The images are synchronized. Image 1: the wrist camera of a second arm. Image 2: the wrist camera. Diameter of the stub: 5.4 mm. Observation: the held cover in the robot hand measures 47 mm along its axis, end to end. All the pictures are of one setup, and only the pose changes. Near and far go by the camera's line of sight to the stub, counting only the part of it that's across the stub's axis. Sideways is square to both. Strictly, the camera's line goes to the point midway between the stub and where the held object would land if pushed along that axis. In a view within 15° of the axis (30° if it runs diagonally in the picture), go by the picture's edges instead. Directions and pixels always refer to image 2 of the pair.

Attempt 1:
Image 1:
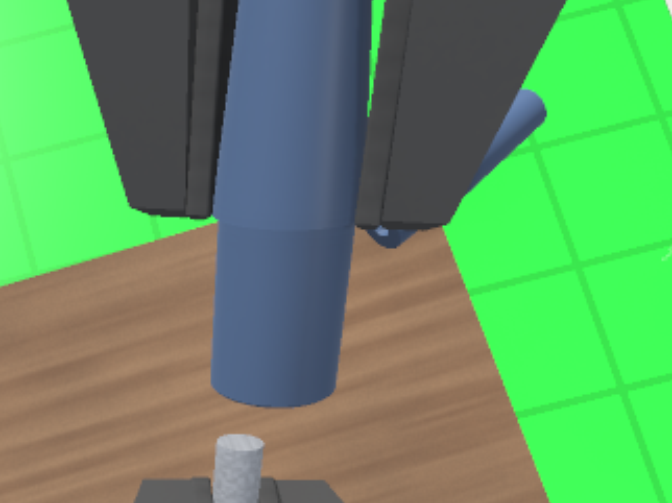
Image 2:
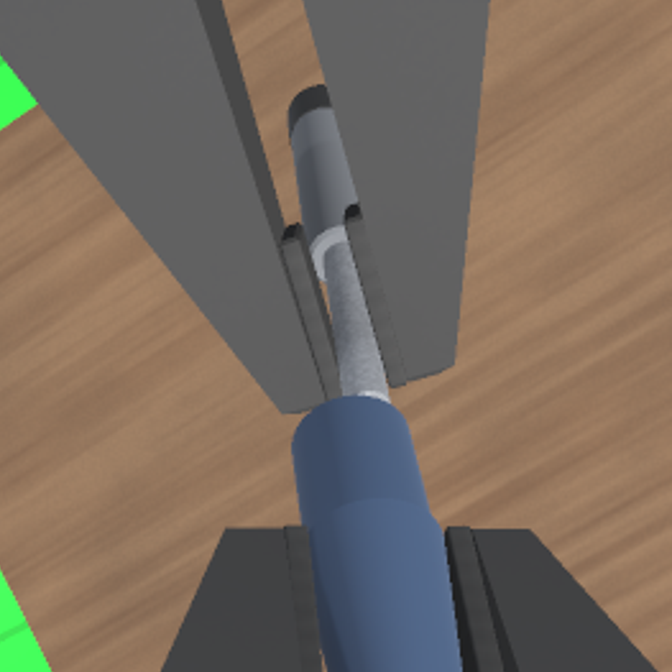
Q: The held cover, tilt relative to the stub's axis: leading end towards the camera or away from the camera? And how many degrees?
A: 4° away
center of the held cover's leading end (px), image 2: (350, 442)

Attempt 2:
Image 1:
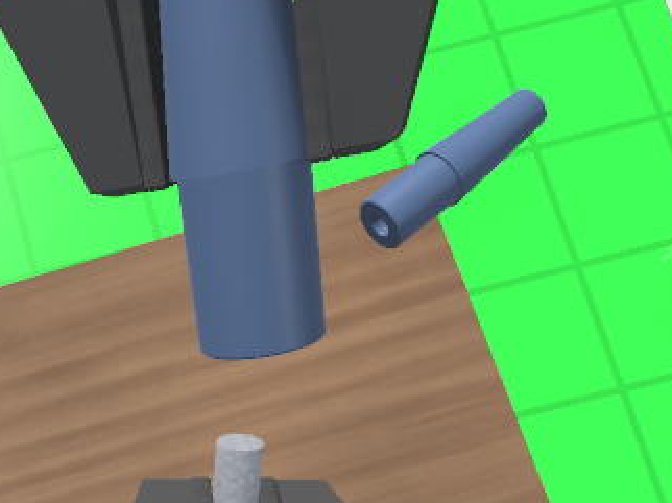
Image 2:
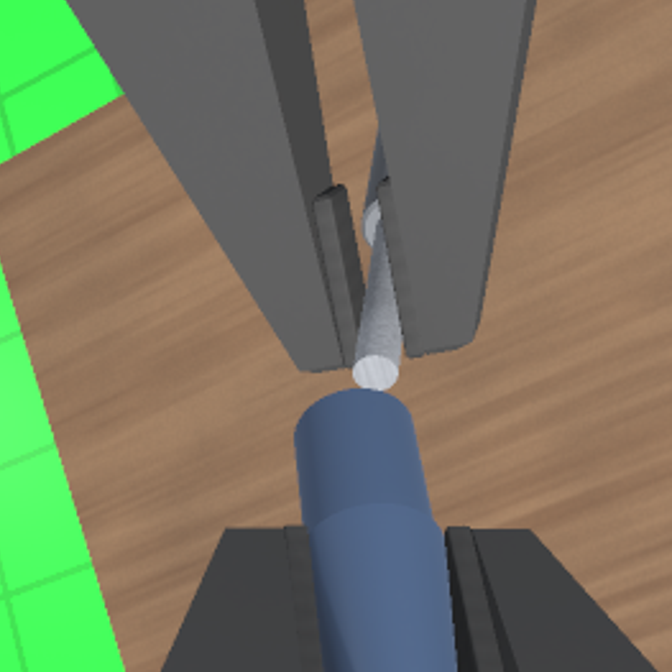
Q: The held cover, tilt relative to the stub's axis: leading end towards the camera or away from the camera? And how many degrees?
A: 1° away
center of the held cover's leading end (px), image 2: (353, 432)

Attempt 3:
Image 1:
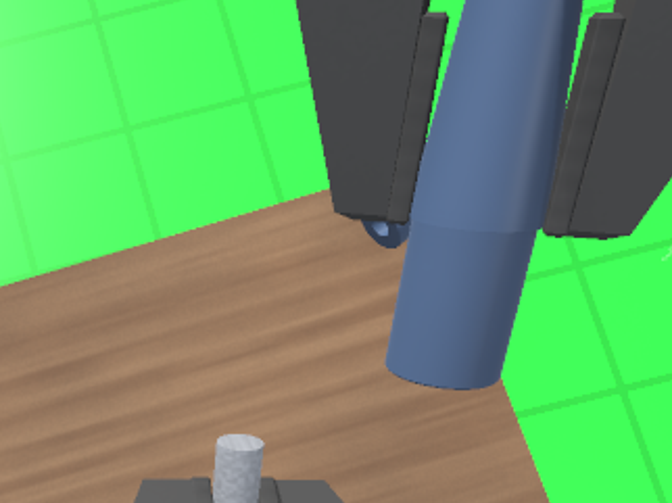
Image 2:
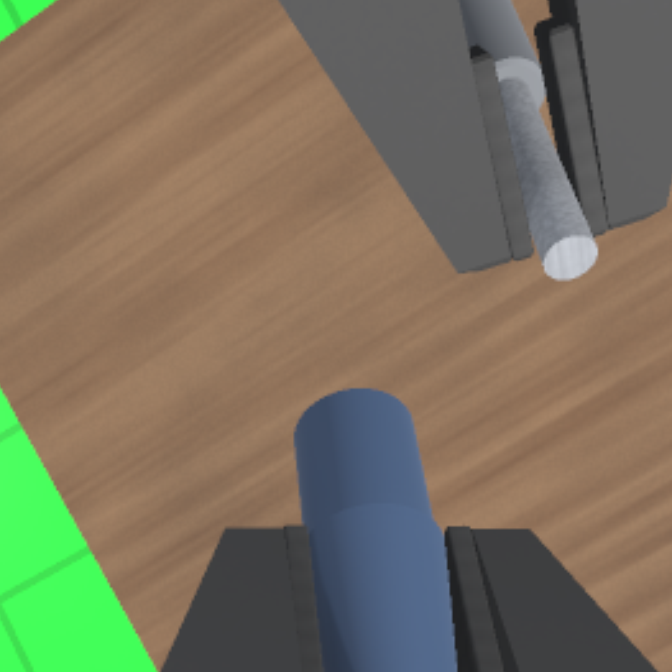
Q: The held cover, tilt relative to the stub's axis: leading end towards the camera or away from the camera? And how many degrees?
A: 3° away
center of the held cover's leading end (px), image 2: (353, 432)

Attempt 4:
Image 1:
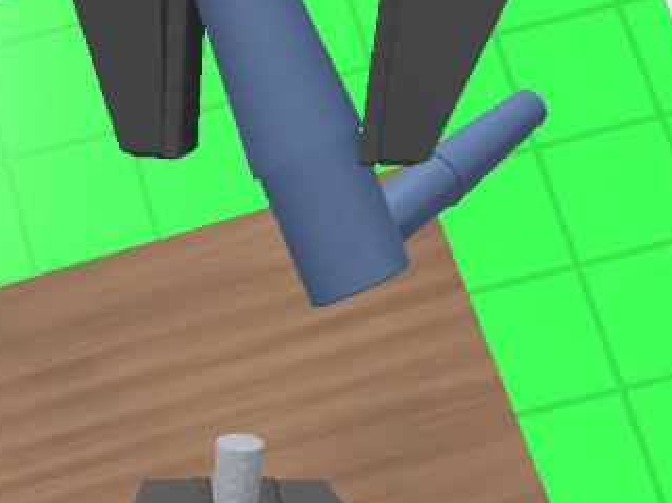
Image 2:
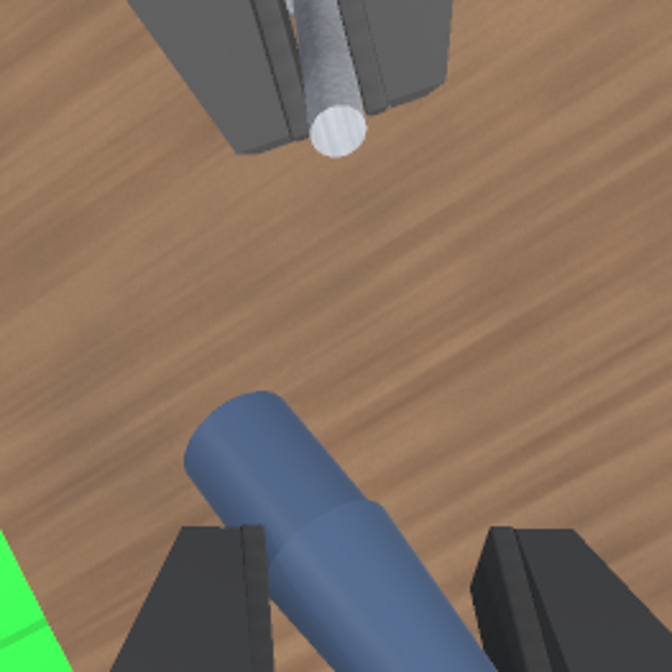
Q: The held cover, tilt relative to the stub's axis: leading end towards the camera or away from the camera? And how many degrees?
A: 6° towards
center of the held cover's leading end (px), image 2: (235, 437)

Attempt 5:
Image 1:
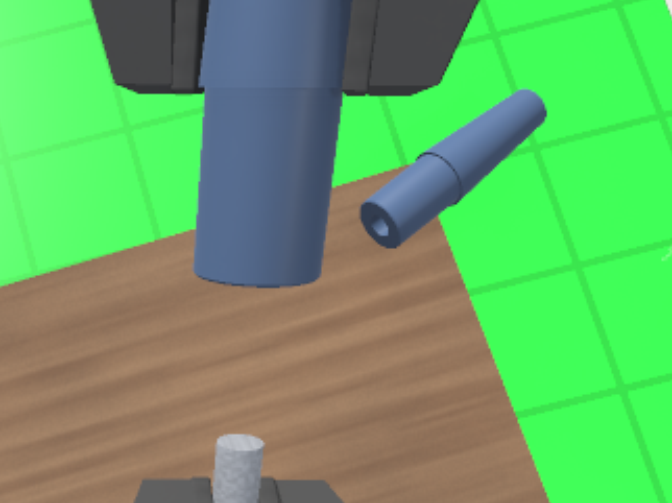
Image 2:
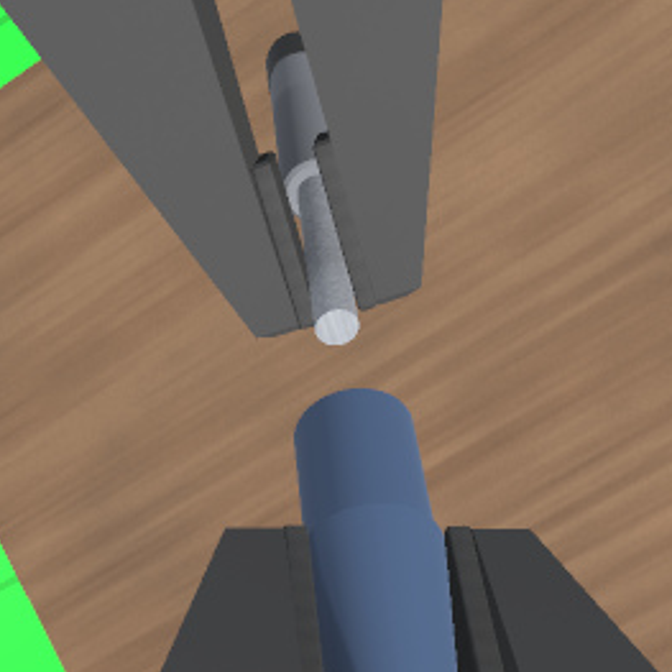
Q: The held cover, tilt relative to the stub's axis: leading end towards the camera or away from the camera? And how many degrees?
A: 0°
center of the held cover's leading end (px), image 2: (353, 432)
